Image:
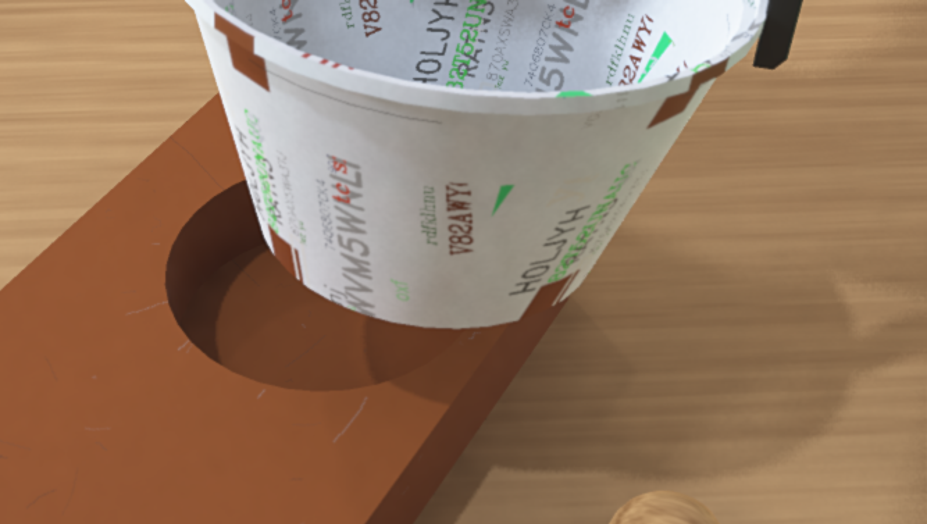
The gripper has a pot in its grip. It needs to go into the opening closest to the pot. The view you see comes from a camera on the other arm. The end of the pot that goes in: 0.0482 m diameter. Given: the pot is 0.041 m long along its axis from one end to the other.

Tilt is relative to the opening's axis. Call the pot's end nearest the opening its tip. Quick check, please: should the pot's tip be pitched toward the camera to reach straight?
No

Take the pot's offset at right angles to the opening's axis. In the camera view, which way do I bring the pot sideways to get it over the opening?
To the left

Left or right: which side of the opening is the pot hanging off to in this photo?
right

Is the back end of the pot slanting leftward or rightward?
It slants rightward.

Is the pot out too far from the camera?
No

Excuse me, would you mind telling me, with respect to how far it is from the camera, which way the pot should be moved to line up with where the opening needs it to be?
Farther from the camera

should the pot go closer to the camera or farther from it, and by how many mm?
farther from the camera, 7 mm
